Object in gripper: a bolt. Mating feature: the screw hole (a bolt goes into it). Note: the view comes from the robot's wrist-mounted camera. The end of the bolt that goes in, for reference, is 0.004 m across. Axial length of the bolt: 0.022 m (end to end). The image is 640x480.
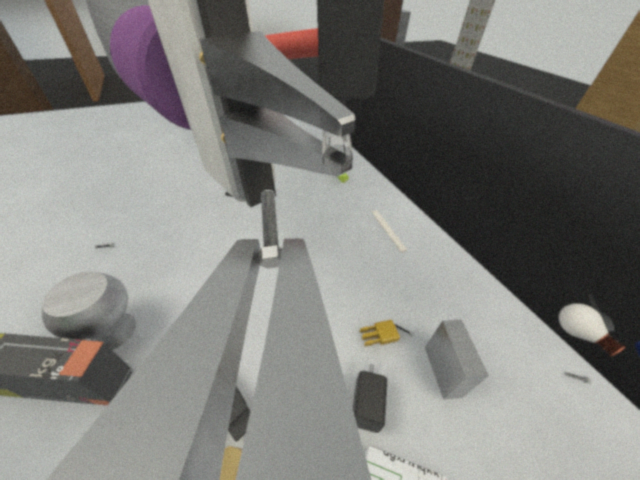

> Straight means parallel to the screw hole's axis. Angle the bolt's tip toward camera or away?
away

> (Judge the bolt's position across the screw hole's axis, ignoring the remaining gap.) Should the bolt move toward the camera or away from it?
toward

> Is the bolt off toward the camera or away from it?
away

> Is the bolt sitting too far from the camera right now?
Yes

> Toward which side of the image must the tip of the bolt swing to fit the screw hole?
Right

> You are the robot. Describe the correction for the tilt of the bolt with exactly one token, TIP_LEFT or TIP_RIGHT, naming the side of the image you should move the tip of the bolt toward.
TIP_RIGHT

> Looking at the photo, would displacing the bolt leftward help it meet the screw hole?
No

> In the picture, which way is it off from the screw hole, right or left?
left

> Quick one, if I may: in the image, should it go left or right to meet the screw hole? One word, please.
right
